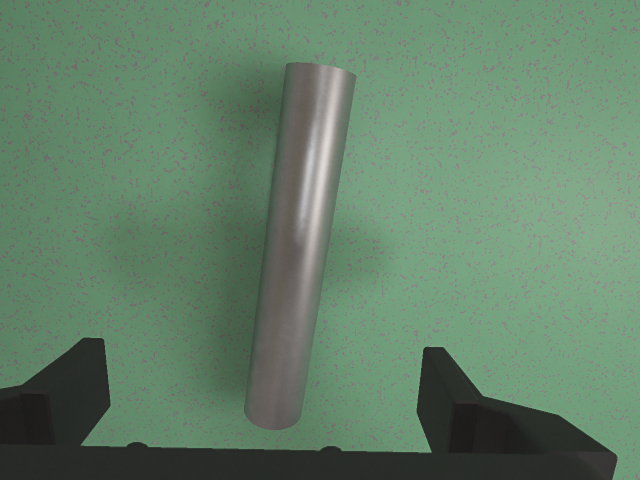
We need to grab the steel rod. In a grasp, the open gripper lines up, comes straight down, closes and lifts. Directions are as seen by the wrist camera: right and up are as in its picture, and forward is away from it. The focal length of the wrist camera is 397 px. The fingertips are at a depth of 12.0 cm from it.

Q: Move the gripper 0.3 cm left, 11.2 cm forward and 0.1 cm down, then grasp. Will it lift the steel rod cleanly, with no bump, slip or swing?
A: No
